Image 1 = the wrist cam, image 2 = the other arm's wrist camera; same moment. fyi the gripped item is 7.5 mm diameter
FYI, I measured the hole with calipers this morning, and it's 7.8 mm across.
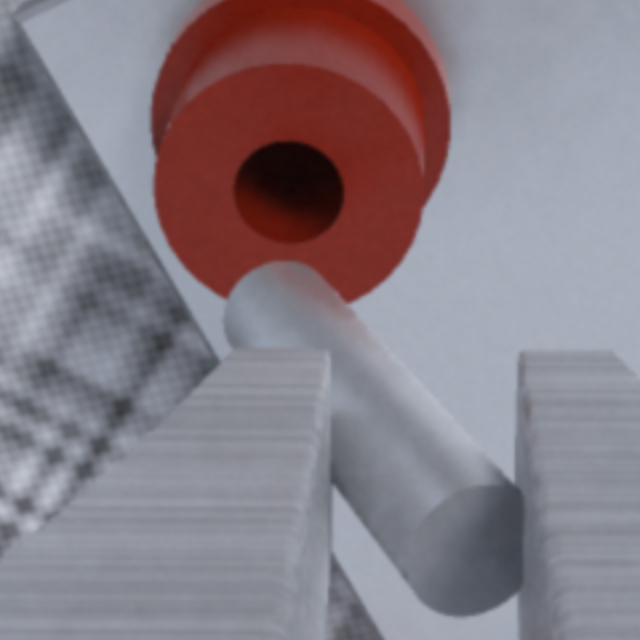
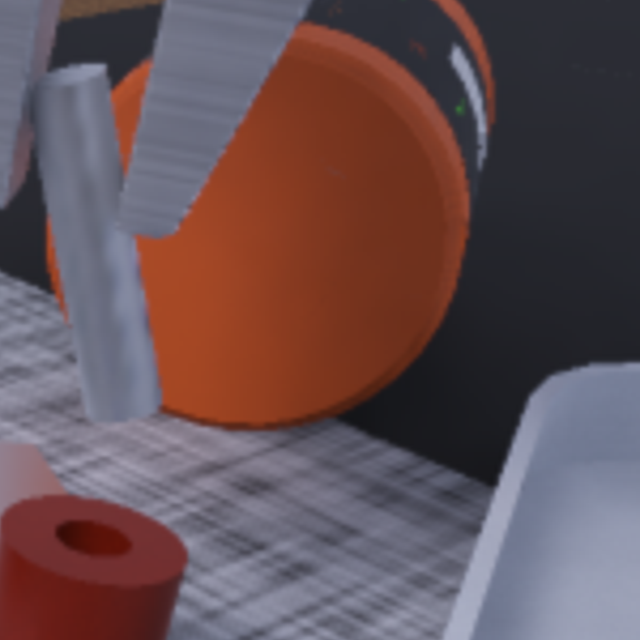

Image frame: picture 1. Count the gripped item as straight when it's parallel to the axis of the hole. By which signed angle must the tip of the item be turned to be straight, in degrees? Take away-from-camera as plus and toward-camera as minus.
-6°
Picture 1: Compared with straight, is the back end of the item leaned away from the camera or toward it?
Toward the camera
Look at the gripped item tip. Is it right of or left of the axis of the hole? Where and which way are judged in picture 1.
right
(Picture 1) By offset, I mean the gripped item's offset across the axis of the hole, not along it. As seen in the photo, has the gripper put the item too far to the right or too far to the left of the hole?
It has put it too far to the right.
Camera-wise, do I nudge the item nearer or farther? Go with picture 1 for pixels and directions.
nearer
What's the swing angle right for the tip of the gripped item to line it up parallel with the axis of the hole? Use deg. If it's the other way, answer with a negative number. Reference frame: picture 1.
21
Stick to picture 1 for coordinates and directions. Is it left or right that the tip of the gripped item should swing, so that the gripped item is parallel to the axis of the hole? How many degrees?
right, 21°
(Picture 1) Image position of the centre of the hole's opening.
(288, 192)
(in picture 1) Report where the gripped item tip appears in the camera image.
(278, 314)
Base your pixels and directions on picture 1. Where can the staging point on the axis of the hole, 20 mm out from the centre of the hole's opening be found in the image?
(267, 310)
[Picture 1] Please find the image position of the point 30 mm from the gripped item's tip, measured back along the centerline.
(452, 523)
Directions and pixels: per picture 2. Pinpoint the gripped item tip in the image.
(124, 407)
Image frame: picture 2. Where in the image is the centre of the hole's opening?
(93, 538)
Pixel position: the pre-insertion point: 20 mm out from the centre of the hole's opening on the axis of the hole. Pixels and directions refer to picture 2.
(137, 355)
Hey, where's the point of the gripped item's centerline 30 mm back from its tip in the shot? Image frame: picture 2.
(70, 110)
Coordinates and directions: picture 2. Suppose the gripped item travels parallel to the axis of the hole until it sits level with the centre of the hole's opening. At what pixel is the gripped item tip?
(96, 524)
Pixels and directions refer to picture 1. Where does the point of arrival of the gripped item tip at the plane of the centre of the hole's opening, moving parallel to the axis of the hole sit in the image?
(291, 237)
